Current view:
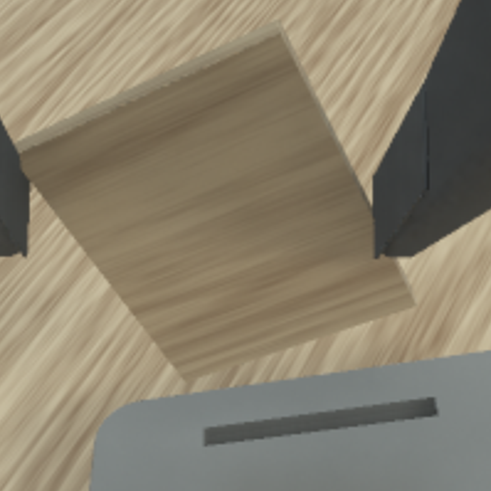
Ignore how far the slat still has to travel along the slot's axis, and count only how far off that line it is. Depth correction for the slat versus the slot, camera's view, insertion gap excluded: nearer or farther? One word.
nearer
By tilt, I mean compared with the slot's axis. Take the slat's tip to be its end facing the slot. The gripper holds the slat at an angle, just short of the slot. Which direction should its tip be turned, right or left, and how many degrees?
Left, 14 degrees
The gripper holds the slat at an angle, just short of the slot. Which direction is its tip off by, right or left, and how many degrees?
Right, 14 degrees
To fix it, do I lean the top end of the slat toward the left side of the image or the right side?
Right side
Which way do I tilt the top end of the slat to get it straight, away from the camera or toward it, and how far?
Toward the camera, 2 degrees
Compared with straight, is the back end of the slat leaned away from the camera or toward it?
Away from the camera
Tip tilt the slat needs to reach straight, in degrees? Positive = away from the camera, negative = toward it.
+2°
